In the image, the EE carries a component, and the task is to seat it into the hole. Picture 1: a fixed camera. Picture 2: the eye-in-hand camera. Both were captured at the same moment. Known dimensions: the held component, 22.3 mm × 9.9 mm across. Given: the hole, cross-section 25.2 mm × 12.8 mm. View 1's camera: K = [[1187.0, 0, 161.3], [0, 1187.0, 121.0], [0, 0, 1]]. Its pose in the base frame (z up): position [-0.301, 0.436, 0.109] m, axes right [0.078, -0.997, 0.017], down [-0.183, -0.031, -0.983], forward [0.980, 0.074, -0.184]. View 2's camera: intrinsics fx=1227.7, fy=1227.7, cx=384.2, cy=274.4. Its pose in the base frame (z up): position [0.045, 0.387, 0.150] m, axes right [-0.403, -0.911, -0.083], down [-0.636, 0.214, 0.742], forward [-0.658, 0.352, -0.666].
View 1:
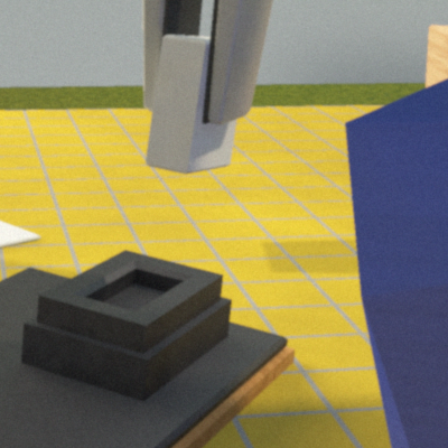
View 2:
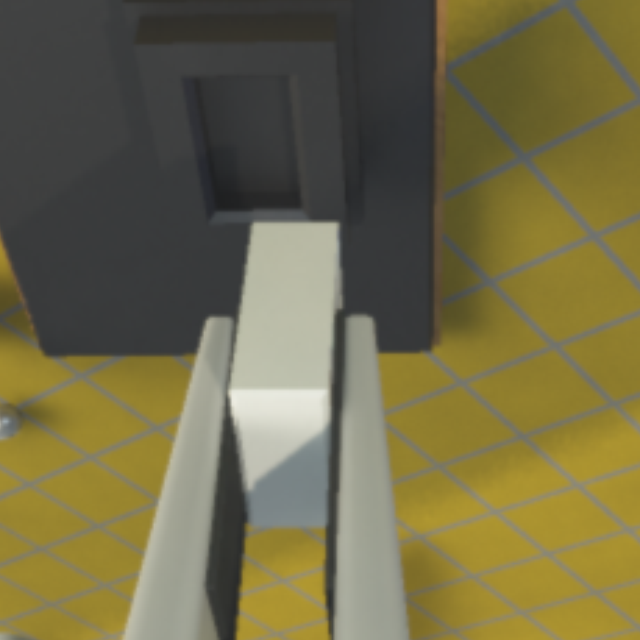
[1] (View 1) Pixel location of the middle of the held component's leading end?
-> [188, 166]
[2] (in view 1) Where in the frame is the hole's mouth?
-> [134, 284]
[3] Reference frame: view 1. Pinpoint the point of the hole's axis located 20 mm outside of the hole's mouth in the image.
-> [142, 198]
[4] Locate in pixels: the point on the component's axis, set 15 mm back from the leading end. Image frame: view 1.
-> [198, 98]
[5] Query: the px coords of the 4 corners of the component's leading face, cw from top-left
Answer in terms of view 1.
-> [148, 166], [191, 159], [226, 166], [185, 174]
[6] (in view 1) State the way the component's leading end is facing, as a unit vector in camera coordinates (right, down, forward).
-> [-0.14, 0.98, 0.11]
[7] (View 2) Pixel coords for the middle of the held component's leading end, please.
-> [301, 289]
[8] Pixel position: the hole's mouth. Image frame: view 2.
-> [249, 153]
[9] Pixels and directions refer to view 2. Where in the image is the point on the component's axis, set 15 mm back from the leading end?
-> [293, 378]
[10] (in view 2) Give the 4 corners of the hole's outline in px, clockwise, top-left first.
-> [191, 83], [288, 82], [301, 216], [215, 217]
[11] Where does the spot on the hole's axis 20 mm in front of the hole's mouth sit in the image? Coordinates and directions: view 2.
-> [237, 258]
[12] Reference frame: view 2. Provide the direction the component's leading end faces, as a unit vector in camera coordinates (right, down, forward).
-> [0.01, -0.66, 0.75]
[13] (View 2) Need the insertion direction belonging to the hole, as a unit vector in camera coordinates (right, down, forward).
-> [0.00, -0.74, 0.67]
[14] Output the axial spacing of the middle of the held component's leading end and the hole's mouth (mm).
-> 28.4
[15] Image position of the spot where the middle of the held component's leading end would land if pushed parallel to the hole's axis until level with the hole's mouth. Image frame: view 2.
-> [311, 135]
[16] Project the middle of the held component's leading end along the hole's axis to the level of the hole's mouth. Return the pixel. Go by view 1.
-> [176, 290]
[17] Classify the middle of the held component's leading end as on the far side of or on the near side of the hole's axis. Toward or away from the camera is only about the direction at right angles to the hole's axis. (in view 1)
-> near side
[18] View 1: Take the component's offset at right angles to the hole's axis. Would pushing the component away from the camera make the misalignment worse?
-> No
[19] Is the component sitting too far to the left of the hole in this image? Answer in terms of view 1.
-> No
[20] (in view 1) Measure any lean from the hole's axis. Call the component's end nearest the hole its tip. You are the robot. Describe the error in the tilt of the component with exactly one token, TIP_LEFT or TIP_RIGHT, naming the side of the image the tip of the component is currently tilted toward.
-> TIP_LEFT
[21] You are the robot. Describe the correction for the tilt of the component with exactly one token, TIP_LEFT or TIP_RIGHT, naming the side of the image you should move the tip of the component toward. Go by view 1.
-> TIP_RIGHT
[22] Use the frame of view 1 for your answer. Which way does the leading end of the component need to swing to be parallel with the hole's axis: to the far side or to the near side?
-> far side
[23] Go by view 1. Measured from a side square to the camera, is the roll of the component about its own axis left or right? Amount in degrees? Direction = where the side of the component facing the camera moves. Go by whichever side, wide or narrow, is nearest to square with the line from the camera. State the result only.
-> 24 degrees left
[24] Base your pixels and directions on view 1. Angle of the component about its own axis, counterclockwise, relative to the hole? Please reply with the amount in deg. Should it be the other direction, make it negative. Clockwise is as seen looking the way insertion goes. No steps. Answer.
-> 0
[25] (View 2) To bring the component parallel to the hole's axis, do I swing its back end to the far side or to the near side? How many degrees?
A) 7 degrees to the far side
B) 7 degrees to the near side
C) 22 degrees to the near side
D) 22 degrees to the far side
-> A
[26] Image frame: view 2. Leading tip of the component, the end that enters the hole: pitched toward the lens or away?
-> Away
